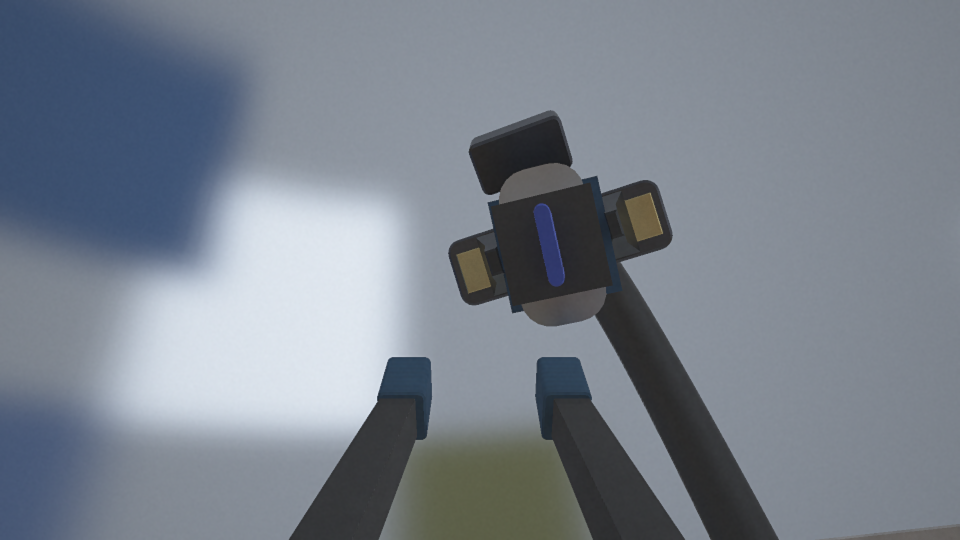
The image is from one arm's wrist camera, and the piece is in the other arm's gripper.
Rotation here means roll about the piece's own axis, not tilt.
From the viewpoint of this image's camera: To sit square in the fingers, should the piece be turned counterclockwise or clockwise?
counterclockwise

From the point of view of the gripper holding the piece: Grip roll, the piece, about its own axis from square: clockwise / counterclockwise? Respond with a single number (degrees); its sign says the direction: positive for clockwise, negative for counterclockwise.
-5

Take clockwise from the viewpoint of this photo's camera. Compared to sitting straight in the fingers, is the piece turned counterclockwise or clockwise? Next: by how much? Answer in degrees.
clockwise, 5°

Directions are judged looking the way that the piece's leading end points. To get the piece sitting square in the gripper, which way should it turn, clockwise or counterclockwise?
clockwise
